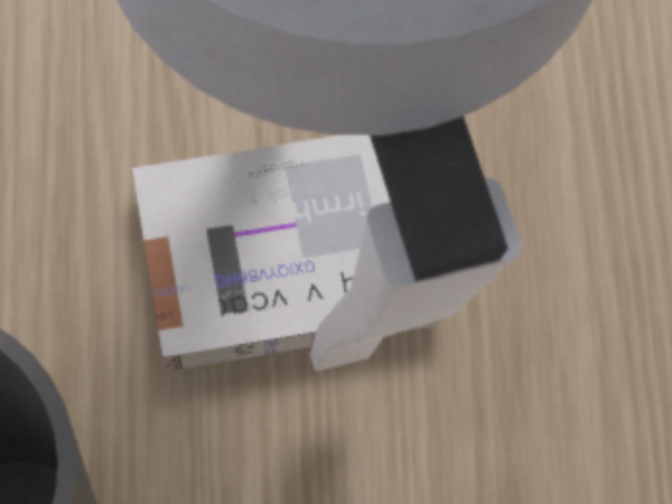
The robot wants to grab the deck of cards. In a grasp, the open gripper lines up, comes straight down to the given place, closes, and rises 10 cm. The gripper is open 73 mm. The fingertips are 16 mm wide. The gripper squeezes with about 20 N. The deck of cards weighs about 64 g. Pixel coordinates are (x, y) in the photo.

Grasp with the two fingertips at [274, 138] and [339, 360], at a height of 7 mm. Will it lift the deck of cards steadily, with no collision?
Yes.
